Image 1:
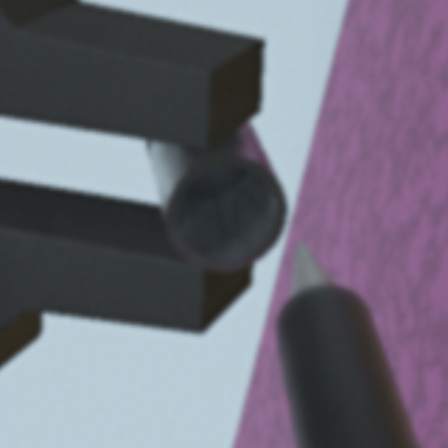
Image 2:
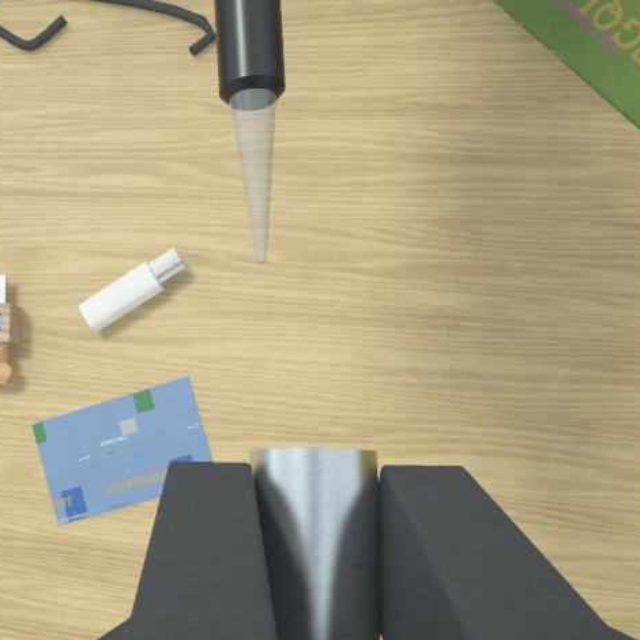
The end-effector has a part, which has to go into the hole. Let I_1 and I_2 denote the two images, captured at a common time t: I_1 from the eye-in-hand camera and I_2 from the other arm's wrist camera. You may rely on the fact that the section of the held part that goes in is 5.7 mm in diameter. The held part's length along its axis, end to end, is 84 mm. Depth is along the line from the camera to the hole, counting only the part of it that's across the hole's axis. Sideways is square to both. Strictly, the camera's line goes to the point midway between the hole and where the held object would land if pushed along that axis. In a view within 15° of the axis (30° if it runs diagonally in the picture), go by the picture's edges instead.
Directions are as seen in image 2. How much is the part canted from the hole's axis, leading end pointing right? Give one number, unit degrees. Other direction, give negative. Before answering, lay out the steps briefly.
Leading end at (261,262)
30 mm back along its center line: (248,17)
If it were straight, that would be at (262,31)
The difference has a component of 13.2 px left
At about 8.16 px/mm, that's 13.2 / 8.16 = 1.6 mm
Its rear end leans asin(1.6 / 30) = 3° that way, so its leading end points right
=> +3
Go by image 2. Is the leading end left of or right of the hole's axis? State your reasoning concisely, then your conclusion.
Leading end at (261,262), hole at (312,451)
Gap along the axis ≈ 22.9 mm
Pushed straight in, it lands at (261,452)
Its miss has a component of 51.7 px left
Scale that way ≈ 8.86 px/mm
Offset = 51.7 / 8.86 = 5.8 mm
=> left
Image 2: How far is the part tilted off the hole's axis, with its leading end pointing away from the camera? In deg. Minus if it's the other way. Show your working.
Leading end at (261,262)
30 mm back along its center line: (248,17)
If it were straight, that would be at (262,31)
The difference has a component of 17.0 px toward the camera
At about 5.41 px/mm, that's 17.0 / 5.41 = 3.1 mm
Its rear end leans asin(3.1 / 30) = 6° that way, so its leading end points away from the camera
=> +6
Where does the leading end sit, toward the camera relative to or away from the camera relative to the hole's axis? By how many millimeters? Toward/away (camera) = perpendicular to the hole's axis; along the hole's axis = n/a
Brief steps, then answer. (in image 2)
Image 2: leading end at (261,262), hole at (312,451)
Image 1: leading end at (302,248), hole at (226,214)
Let g be the gap along the axis, d the offset away from image 2's camera, and s the offset to the right in image 2
s ≈ -5.8 mm
In image 2 it looks 22.8 mm out along the axis: 1.0 g - 0.05 d = 22.8
In image 1 it looks 5.7 mm across the axis (right is positive): 0.88 d - 0.48 s = 5.7
Solving: g = 23.0 mm, d = 3.3 mm
=> 3.3 mm away
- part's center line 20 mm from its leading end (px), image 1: (323,325)
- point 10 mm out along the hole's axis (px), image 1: (239,248)
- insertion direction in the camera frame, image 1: [-0.06, -0.46, 0.89]
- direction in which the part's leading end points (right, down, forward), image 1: [0.04, -0.40, 0.92]
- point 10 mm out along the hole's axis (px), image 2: (312,362)
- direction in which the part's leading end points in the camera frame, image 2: [0.05, 1.00, -0.01]
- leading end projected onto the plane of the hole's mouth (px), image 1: (264,168)
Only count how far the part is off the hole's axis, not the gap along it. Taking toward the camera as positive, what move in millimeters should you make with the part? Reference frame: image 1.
-3.3 mm
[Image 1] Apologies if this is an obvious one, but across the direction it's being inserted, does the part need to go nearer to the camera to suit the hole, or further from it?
further
